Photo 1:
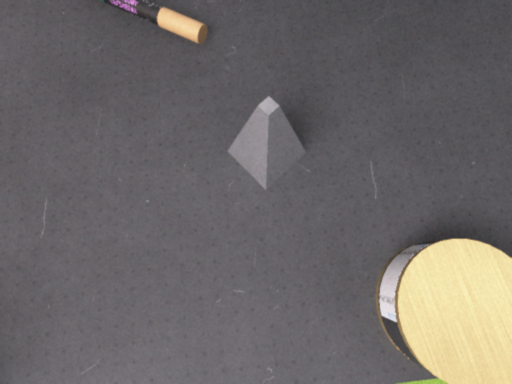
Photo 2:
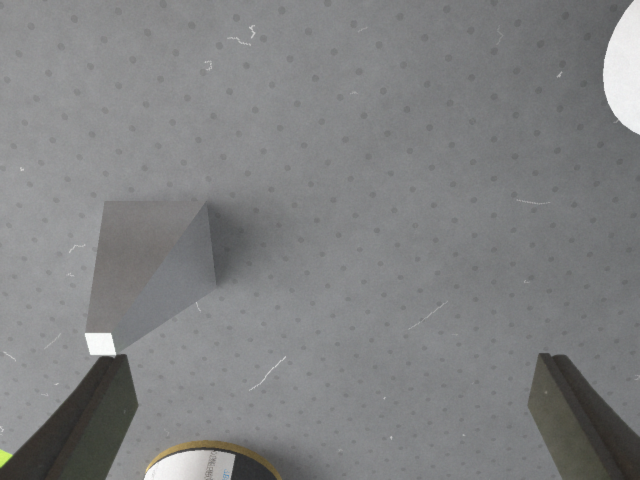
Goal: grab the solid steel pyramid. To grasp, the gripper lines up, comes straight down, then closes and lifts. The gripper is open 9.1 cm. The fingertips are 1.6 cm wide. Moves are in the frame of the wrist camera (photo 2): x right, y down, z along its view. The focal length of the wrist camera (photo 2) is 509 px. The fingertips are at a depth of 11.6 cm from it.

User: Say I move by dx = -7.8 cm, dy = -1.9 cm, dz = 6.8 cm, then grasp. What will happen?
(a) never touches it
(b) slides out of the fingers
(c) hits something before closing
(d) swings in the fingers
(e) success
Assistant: e
